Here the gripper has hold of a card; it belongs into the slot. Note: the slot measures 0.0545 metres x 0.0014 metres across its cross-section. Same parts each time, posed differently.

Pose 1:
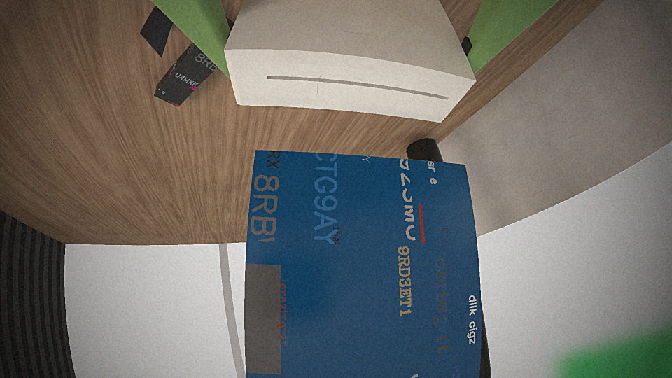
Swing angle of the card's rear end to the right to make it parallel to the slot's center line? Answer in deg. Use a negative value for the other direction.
0
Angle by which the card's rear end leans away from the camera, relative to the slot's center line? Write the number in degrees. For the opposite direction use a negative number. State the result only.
0
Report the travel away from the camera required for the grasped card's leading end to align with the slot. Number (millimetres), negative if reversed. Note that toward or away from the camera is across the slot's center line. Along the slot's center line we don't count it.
0
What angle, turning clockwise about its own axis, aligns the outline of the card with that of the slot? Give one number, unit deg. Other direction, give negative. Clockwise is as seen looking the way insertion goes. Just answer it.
0
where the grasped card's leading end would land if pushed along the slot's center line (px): (364, 84)
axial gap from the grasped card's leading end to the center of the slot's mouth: 23 mm

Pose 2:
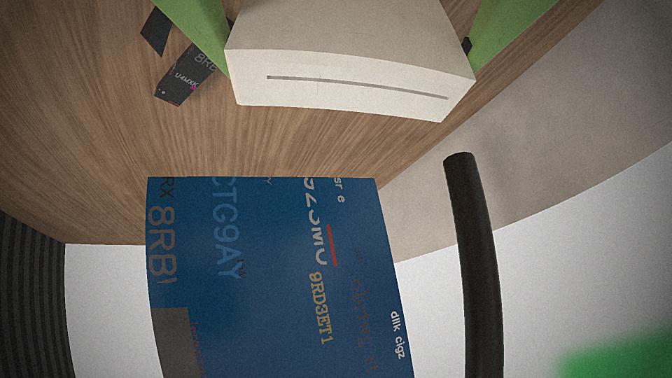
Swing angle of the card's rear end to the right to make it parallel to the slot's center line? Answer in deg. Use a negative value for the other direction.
-10
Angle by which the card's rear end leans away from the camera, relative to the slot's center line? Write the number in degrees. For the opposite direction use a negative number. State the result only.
0
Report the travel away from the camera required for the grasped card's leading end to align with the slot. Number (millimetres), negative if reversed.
3
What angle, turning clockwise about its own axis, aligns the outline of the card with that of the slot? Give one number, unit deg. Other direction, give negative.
-18
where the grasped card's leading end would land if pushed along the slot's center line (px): (283, 77)
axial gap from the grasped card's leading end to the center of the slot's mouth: 29 mm

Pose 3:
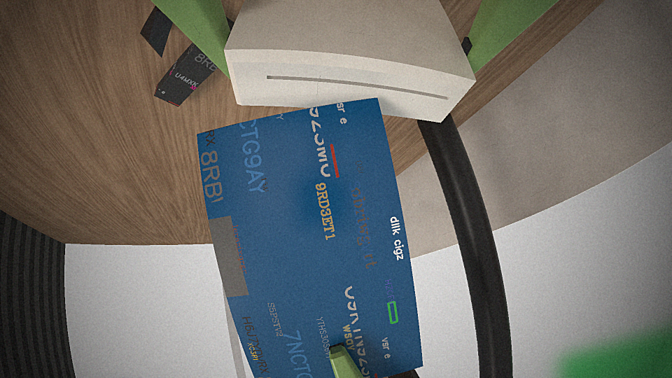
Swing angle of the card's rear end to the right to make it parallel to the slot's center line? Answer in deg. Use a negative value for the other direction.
-11
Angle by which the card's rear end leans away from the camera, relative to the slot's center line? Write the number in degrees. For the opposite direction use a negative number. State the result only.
17
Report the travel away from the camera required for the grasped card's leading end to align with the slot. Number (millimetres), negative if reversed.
-5
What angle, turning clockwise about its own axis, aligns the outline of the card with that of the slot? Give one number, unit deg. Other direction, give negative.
7
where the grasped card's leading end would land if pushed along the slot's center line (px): (286, 94)
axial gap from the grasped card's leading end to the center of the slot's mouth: 7 mm

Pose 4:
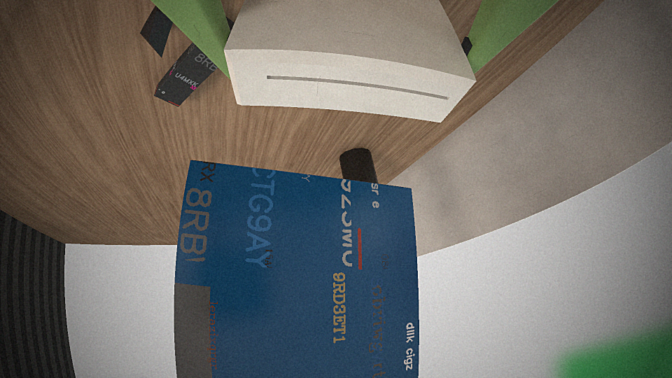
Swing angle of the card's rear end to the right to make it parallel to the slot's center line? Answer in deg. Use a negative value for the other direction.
0
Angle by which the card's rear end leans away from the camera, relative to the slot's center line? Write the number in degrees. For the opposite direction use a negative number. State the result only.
0
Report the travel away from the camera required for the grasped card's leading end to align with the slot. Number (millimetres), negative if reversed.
2
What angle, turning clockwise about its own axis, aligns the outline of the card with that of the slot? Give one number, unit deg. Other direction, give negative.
-12
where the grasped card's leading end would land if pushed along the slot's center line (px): (314, 81)
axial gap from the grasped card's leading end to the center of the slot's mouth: 28 mm
